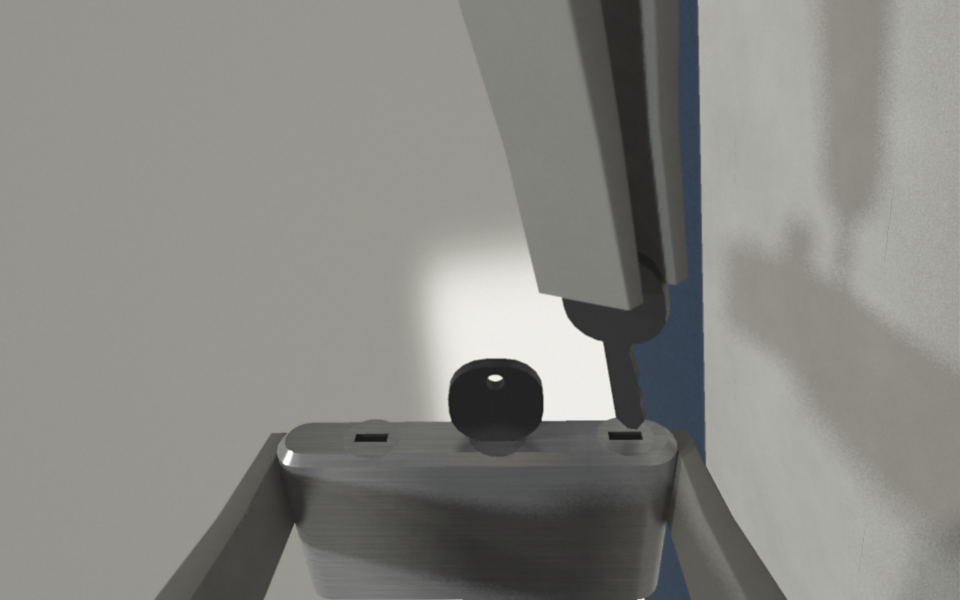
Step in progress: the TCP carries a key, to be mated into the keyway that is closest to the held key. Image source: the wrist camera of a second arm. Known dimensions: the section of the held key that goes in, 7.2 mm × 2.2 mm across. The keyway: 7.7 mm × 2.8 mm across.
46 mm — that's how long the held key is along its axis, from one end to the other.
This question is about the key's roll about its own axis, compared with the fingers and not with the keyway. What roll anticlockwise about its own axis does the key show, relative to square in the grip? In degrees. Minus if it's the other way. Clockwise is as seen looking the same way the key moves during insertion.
24.3
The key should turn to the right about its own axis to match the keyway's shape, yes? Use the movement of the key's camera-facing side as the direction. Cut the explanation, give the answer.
Yes
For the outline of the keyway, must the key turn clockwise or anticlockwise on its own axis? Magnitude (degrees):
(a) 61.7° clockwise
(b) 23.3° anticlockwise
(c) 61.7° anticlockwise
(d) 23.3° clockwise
b
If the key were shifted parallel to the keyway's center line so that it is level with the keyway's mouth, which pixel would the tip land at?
(632, 434)
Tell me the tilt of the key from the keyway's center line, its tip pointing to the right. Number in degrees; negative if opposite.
10.5
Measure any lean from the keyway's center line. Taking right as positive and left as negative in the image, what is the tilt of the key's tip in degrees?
10.5°
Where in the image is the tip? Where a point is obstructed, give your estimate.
(633, 425)
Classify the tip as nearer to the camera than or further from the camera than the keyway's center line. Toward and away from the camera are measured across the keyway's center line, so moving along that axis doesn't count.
Further
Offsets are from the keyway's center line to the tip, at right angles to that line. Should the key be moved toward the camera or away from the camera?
toward the camera
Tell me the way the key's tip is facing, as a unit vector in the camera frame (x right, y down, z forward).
[0.23, 0.83, 0.51]
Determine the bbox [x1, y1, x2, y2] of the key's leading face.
[627, 421, 639, 429]
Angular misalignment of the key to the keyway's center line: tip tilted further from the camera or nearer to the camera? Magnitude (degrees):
Further, 4.0°
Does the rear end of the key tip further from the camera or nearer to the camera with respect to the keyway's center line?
Nearer
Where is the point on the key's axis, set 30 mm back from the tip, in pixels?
(617, 319)
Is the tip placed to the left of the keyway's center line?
No
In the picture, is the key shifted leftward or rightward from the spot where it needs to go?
It's shifted rightward.
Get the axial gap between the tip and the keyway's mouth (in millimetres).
2.7 mm
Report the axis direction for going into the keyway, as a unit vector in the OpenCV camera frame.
[0.04, 0.86, 0.51]
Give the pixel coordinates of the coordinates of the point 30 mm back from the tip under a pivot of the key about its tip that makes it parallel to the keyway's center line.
(644, 314)
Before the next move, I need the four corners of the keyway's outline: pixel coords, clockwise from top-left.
(607, 431), (641, 431), (643, 439), (609, 440)
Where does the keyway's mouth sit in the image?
(625, 435)
